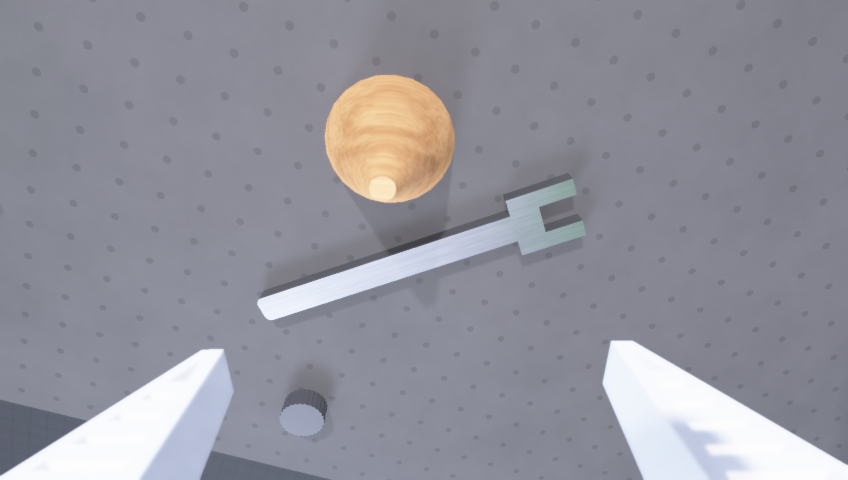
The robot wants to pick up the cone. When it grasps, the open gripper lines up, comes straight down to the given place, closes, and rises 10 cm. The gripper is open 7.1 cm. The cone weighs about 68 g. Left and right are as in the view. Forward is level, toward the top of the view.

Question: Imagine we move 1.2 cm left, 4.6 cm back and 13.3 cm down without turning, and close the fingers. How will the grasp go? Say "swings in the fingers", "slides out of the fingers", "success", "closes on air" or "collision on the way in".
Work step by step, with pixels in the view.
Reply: Open fingertips: [315, 254] and [464, 251]
Their height above the table: 5.7 cm
Way in: clear.
Between the pads: nothing. They close 2.1 cm to the side of it.
Answer: closes on air

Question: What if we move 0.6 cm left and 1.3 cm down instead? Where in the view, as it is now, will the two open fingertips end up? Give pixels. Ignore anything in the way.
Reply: [218, 328] and [555, 321]

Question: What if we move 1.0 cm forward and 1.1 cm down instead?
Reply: [239, 291] and [594, 284]

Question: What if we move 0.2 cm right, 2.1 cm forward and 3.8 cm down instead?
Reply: [277, 192] and [574, 187]

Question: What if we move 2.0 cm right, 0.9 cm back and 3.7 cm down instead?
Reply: [359, 301] and [627, 296]
